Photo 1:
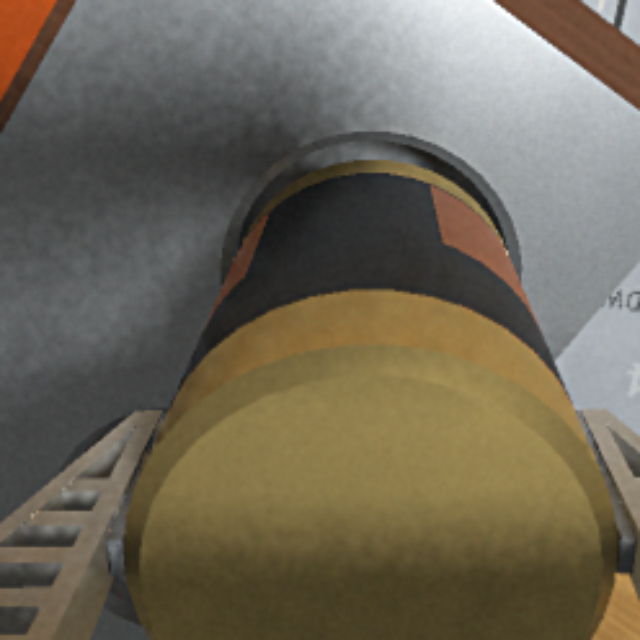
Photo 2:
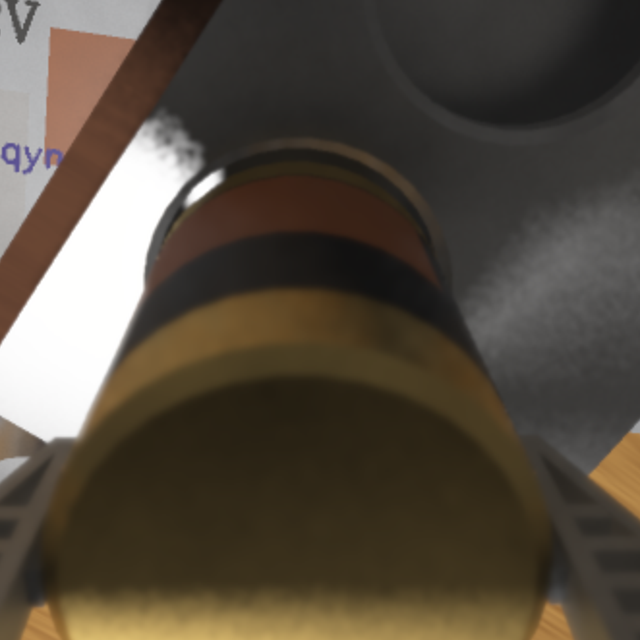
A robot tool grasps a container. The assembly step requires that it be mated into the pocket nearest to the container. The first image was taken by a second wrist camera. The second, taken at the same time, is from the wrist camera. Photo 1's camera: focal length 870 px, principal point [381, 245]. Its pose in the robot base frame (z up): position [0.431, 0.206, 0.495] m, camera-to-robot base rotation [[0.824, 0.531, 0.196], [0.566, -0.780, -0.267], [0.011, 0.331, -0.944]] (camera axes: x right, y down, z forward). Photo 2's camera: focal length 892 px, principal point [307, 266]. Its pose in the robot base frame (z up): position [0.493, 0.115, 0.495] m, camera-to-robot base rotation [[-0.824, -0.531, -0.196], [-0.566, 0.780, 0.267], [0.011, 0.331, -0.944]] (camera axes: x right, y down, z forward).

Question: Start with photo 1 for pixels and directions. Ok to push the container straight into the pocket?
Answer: Yes. It's lined up and straight, so slide it straight in.
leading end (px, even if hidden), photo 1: [372, 290]
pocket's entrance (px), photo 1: [371, 279]
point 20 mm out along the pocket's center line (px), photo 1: [371, 327]
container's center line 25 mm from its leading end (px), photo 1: [372, 356]
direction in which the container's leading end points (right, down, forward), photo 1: [-0.01, -0.33, 0.94]
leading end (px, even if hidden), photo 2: [296, 297]
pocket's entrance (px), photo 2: [297, 291]
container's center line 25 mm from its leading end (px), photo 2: [296, 363]
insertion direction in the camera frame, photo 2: [-0.01, -0.33, 0.94]
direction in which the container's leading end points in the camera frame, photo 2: [-0.01, -0.33, 0.94]
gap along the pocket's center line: 4 mm
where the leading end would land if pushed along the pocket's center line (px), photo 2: [296, 289]
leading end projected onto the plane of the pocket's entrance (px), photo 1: [372, 281]
